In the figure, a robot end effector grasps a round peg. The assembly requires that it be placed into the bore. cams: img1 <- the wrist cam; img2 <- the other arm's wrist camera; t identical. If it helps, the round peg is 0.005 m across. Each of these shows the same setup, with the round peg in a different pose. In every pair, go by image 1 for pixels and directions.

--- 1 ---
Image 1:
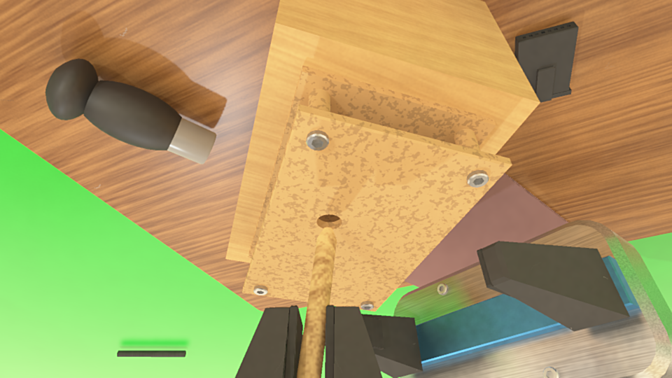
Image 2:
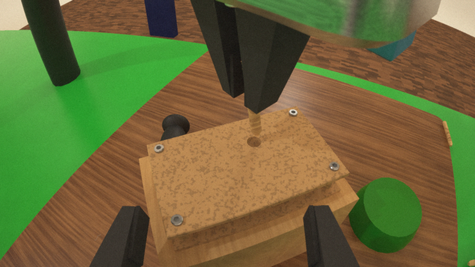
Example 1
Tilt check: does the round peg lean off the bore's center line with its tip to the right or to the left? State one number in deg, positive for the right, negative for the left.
+6
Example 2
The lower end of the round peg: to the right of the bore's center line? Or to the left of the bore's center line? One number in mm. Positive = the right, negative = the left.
0
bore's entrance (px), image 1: [329, 222]
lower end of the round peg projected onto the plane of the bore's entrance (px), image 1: [328, 218]
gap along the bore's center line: 4 mm

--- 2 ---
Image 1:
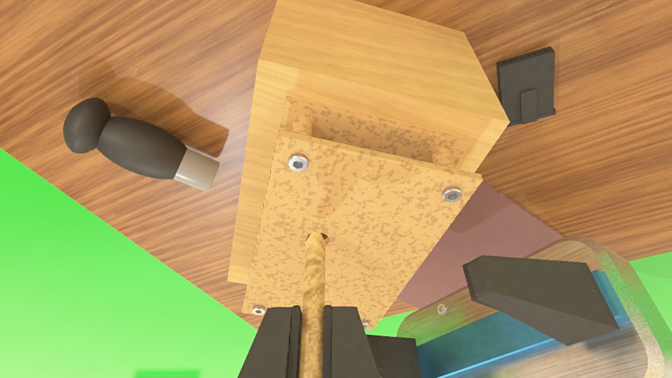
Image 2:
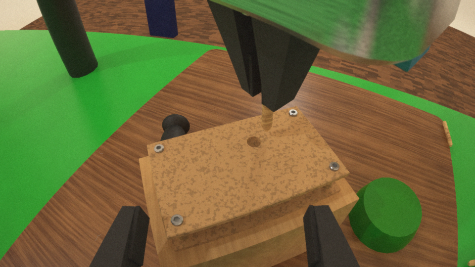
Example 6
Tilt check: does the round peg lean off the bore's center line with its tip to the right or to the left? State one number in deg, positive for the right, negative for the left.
-1
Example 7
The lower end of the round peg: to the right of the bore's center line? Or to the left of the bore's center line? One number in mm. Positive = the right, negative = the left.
-1
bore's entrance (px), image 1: [317, 239]
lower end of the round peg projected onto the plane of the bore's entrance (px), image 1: [316, 223]
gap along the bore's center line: 4 mm
